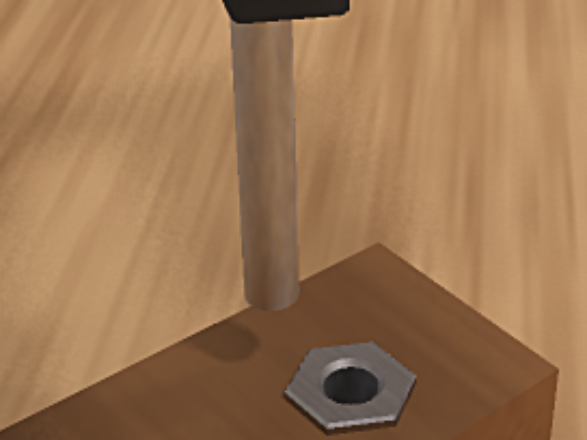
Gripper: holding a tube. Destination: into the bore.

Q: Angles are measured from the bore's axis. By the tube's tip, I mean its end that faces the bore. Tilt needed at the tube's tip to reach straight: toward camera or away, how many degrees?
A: Toward, 2.1°

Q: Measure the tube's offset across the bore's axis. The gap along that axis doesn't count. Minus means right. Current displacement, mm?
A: 10.0 mm

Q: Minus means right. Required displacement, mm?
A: -10.0 mm

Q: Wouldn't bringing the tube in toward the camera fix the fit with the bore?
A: Yes

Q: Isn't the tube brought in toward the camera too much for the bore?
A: No

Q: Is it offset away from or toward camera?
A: Away
